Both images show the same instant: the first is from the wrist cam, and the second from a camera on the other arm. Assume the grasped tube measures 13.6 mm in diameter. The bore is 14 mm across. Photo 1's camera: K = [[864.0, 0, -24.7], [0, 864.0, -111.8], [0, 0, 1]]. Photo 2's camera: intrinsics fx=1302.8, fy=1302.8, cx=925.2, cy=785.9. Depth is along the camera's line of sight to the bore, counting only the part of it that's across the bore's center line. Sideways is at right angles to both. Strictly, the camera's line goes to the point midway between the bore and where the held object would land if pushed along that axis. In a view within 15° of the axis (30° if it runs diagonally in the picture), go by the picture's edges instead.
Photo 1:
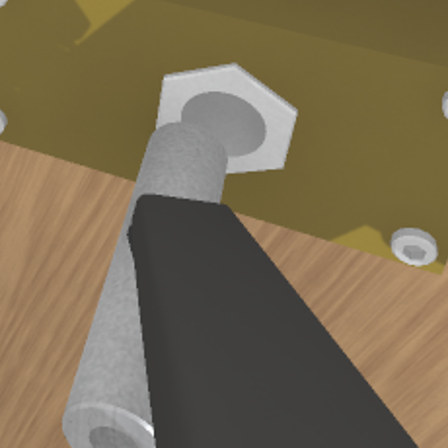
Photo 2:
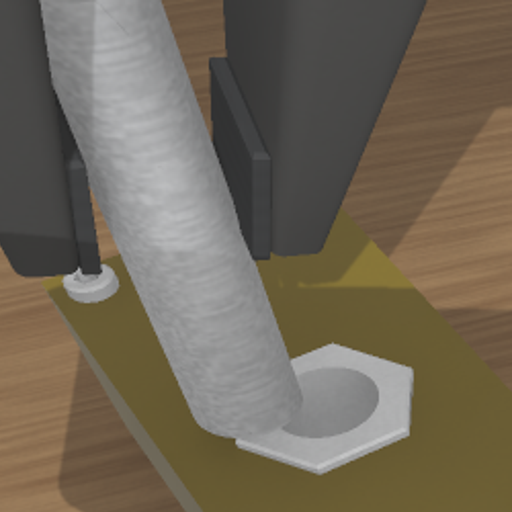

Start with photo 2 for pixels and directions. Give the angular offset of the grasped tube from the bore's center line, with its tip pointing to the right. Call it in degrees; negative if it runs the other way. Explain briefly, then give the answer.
Tip at (248, 403)
30 mm back along its center line: (162, 190)
If it were straight, that would be at (146, 194)
The difference has a component of 15.8 px to the right
At about 9.51 px/mm, that's 15.8 / 9.51 = 1.7 mm
Its rear end leans asin(1.7 / 30) = 3° that way, so its tip points to the left
Answer: -3

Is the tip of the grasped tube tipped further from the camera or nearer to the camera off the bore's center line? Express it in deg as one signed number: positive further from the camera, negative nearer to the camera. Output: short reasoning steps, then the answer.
Tip at (248, 403)
30 mm back along its center line: (162, 190)
If it were straight, that would be at (146, 194)
The difference has a component of 0.7 px further from the camera
At about 5.15 px/mm, that's 0.7 / 5.15 = 0.1 mm
Its rear end leans asin(0.1 / 30) = 0° that way
Answer: 0
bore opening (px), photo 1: (222, 124)
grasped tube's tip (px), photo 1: (187, 153)
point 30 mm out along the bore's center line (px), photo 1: (191, 269)
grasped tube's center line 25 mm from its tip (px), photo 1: (159, 264)
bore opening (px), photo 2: (324, 401)
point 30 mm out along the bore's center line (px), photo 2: (237, 194)
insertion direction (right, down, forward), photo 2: [-0.05, 0.54, 0.84]
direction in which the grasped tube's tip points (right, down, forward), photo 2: [-0.10, 0.57, 0.82]
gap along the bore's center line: 0.5 mm
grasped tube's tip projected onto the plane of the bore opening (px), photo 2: (249, 406)
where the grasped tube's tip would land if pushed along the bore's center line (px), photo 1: (187, 151)

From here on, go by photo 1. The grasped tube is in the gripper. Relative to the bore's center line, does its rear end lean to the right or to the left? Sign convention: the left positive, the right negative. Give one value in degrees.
0
